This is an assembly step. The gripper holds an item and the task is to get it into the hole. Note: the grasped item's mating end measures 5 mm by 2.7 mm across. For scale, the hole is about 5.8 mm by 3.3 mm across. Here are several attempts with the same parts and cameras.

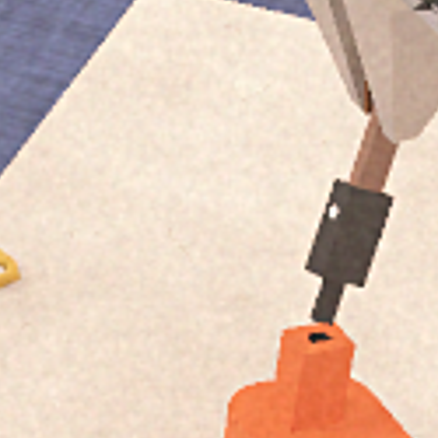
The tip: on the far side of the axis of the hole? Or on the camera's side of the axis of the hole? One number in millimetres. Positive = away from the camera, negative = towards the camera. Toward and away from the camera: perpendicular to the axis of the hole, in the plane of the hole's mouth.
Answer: -1.3
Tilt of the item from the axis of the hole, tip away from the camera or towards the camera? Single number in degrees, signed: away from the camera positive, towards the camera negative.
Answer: -24.3
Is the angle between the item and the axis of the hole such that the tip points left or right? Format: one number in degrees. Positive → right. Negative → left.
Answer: -9.2
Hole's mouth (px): [318, 337]

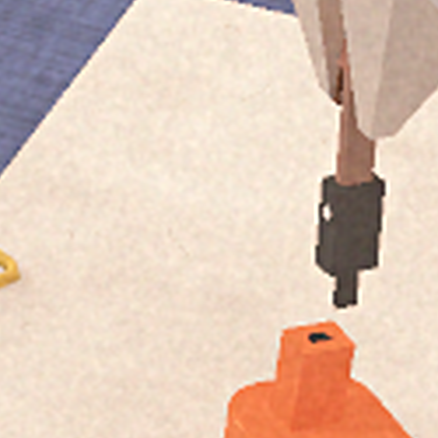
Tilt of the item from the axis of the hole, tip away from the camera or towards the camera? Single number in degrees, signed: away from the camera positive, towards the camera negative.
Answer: -2.3
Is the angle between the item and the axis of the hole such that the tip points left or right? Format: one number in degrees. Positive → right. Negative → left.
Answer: 4.0
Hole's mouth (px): [318, 337]
